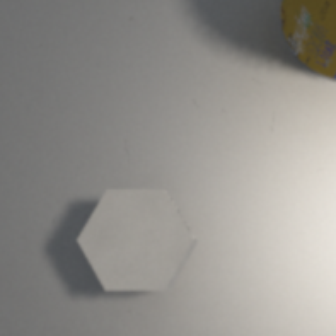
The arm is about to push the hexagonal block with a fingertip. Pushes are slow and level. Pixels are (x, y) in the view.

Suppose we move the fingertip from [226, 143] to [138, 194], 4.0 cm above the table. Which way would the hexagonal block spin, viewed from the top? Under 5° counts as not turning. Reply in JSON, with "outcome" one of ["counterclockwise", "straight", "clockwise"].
{"outcome": "counterclockwise"}
